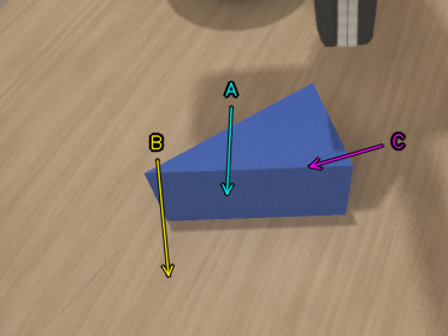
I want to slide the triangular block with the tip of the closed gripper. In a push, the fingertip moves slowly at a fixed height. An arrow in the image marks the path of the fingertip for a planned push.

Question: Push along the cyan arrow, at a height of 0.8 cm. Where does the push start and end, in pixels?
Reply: From [231, 107] to [227, 194]

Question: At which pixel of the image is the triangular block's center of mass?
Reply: [274, 165]

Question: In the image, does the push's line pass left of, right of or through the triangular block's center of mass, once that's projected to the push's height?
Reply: Left of it

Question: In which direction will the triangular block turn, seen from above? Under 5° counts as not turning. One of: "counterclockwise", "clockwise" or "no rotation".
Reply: counterclockwise
